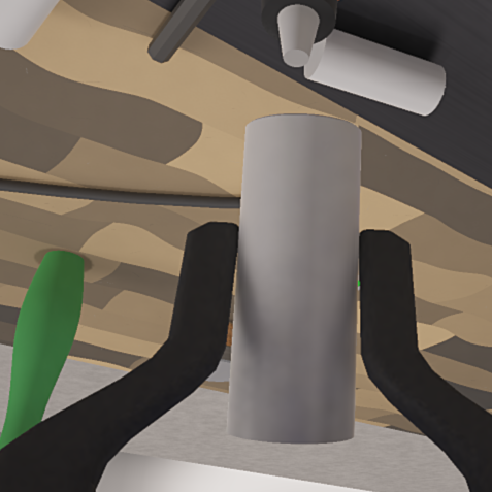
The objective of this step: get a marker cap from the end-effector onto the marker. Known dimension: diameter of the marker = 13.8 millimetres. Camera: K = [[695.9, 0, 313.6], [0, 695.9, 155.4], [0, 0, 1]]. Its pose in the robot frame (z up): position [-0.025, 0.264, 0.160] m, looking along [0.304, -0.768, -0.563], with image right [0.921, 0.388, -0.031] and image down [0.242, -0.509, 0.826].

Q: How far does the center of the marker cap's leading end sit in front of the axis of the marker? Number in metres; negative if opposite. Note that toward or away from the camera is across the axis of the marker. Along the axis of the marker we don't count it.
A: -0.0009

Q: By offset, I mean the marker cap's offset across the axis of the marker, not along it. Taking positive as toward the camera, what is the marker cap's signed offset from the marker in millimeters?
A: -0.9 mm

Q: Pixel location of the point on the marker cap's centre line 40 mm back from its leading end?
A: (291, 412)

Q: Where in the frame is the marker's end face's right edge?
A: (309, 59)

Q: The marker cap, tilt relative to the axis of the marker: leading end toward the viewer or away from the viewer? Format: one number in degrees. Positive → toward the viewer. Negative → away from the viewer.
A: 21.0

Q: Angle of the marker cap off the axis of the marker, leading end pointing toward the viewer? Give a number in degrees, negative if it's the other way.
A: 21.0

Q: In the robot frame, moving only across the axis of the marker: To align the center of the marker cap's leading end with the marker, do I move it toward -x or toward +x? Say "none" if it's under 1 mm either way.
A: -x

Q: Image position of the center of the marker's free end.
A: (296, 58)

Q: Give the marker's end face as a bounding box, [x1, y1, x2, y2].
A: [283, 49, 309, 66]

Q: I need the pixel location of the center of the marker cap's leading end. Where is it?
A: (303, 129)

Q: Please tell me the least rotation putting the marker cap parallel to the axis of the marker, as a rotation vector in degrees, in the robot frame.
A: [-20, -8, 0]

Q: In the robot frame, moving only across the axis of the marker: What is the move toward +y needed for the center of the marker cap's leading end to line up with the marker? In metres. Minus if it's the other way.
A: 0.0002

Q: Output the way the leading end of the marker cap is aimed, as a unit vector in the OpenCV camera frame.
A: [0.04, -0.97, 0.23]

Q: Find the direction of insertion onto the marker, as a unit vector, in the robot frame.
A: [0.00, 0.00, -1.00]

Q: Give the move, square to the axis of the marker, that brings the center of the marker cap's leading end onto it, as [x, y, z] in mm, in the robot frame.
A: [-2.0, 0.2, 0.0]

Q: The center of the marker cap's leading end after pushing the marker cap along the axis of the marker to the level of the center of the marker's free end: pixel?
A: (307, 62)

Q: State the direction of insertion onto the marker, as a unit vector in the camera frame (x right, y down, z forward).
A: [0.03, -0.83, 0.56]

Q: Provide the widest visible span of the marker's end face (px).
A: 26 px

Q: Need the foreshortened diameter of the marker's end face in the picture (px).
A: 17 px

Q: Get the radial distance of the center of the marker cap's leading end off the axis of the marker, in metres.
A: 0.0020 m
